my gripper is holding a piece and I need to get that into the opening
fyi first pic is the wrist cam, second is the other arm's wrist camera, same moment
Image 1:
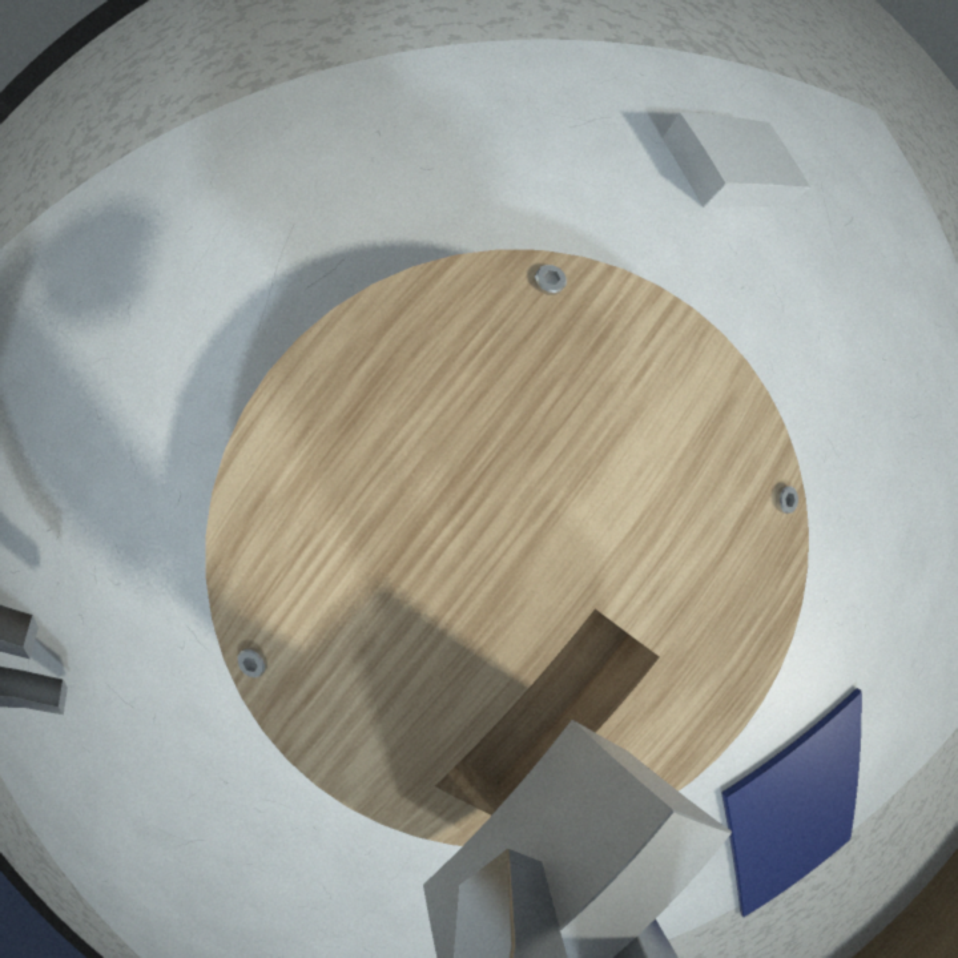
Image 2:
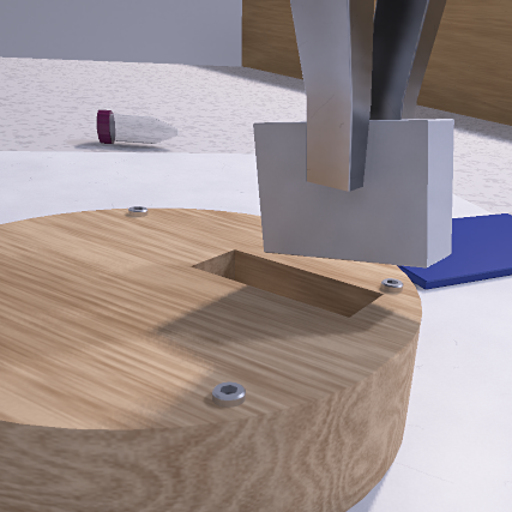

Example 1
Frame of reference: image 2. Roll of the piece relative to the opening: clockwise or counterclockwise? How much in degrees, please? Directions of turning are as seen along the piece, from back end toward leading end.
0°
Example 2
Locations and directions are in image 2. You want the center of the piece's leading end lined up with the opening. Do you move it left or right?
Left
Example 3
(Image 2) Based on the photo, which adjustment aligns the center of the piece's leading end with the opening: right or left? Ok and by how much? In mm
Left, 19.4 mm
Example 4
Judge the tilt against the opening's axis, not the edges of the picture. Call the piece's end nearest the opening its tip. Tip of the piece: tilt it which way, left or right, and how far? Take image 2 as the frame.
7° to the left
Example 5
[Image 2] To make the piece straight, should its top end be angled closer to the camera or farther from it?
It should be angled closer to the camera.
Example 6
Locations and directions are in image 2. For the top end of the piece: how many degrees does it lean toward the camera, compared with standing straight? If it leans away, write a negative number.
-8°
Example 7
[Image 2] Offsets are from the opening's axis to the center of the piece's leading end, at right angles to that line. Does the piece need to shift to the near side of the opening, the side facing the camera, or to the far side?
far
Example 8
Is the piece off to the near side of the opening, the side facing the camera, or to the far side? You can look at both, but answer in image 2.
near
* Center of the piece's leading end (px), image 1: (525, 824)
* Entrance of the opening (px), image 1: (547, 729)
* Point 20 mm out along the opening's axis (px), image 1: (569, 783)
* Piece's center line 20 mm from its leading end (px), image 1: (559, 883)
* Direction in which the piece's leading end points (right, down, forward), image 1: [-0.21, 0.11, 0.97]
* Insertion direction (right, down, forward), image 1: [-0.06, 0.01, 1.00]
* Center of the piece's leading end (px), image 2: (355, 253)
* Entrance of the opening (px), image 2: (286, 280)
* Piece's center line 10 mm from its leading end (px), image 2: (354, 218)
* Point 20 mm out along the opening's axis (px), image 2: (288, 213)
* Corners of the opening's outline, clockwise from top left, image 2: (190, 266), (234, 249), (384, 294), (349, 317)
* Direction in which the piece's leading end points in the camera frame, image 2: [0.02, 0.94, 0.35]
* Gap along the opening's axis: 10.9 mm
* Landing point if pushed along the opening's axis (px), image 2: (352, 289)
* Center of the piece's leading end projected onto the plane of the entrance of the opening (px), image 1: (518, 794)
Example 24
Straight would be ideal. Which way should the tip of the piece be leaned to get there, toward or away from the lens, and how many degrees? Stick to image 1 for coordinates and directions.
Toward the lens, 3°
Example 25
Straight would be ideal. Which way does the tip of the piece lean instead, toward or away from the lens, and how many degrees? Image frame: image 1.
Away from the lens, 3°
